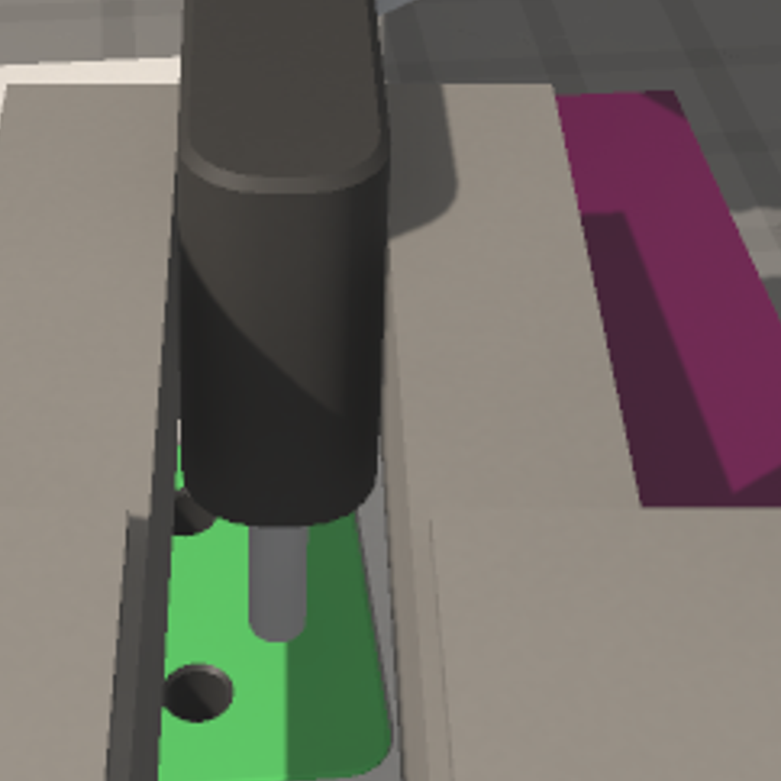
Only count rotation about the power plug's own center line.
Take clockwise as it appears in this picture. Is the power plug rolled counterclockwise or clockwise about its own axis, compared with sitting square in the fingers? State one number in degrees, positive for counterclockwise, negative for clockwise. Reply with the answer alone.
1

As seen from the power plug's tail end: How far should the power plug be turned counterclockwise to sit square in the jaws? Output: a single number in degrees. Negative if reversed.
-1
